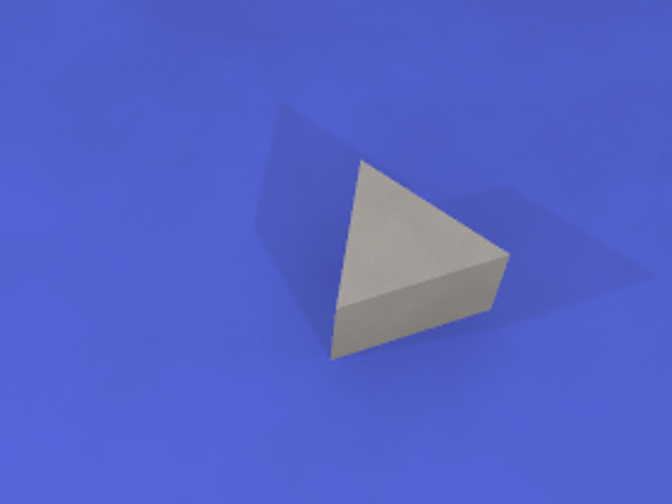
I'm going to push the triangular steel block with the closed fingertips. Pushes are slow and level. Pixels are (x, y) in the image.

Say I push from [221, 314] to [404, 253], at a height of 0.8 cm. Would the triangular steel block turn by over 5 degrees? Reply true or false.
true
